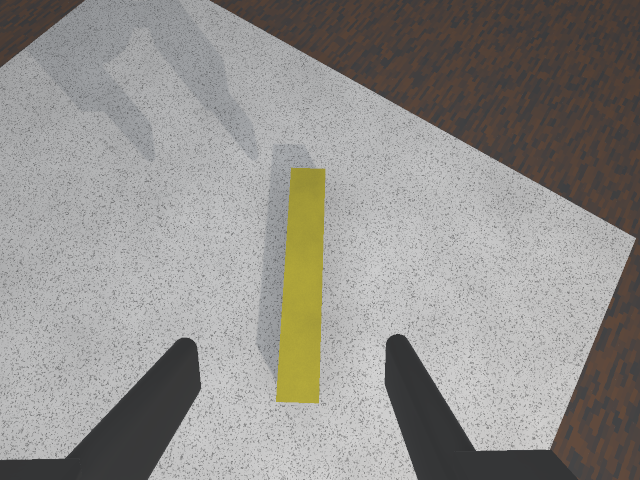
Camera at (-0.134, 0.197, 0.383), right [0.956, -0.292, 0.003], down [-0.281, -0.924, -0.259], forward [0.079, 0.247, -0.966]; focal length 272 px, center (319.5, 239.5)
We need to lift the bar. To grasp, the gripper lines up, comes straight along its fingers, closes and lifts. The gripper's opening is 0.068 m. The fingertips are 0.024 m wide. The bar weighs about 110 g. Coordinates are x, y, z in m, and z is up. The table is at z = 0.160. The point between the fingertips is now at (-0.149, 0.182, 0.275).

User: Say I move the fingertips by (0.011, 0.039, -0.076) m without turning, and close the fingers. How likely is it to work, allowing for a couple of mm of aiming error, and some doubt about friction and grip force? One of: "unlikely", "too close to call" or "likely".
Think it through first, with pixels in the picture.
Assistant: Open fingertips: (252, 280) and (353, 279)
Their height above the table: 0.039 m
Way in: clear.
Between the pads: nothing. They close 0.009 m short of it.
Answer: unlikely
